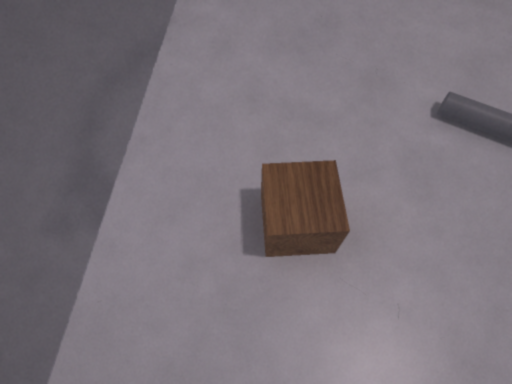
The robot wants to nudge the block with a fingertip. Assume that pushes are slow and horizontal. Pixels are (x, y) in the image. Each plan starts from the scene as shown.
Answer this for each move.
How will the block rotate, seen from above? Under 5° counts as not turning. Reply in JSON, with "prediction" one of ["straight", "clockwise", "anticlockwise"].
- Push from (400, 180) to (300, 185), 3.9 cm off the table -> {"prediction": "anticlockwise"}
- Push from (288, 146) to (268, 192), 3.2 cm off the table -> {"prediction": "anticlockwise"}
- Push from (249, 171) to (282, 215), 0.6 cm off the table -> {"prediction": "anticlockwise"}
